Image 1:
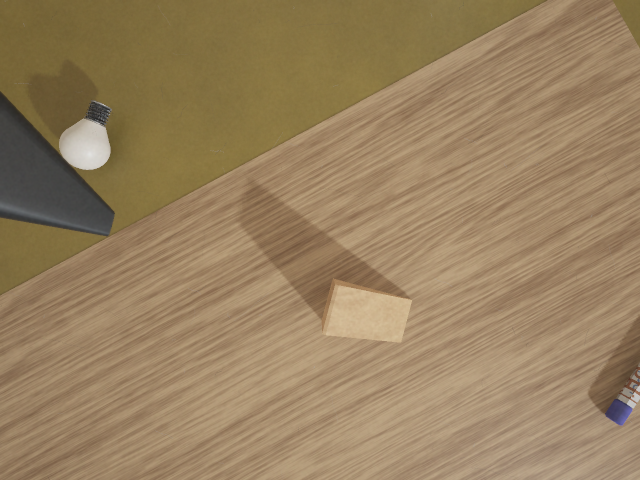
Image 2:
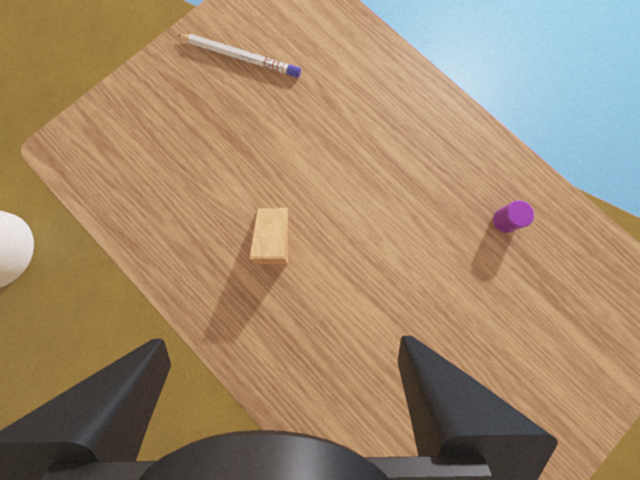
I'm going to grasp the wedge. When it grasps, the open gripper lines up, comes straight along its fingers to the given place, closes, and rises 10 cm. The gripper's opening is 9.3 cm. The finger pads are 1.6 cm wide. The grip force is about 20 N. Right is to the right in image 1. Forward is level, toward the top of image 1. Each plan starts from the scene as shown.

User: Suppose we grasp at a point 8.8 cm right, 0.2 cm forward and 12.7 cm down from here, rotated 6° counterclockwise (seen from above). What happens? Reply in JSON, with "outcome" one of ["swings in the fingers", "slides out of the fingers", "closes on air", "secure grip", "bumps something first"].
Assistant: {"outcome": "closes on air"}

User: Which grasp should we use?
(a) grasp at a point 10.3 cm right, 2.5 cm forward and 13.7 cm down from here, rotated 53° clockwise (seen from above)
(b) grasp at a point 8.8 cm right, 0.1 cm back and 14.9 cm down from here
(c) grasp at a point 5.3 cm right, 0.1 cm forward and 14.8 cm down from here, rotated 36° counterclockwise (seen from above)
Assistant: (b)

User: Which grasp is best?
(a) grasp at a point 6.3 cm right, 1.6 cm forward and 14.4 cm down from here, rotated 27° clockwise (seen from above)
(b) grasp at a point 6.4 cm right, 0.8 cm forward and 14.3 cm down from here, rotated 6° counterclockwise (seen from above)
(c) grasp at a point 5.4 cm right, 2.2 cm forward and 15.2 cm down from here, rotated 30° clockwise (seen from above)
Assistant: (b)

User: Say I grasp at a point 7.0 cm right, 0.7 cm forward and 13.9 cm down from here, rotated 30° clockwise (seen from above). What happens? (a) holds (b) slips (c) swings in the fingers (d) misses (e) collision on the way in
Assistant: a

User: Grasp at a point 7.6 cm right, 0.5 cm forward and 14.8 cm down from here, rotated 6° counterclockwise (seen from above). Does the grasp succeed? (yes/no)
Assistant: yes

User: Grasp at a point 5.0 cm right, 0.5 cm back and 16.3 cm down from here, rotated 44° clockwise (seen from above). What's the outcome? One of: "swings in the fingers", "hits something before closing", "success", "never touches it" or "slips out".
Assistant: hits something before closing

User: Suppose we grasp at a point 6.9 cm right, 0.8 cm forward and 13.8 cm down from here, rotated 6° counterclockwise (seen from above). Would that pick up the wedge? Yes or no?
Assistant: Yes

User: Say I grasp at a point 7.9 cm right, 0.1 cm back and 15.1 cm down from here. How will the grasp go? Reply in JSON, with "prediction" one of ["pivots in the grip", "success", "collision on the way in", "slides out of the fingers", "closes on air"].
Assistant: {"prediction": "success"}
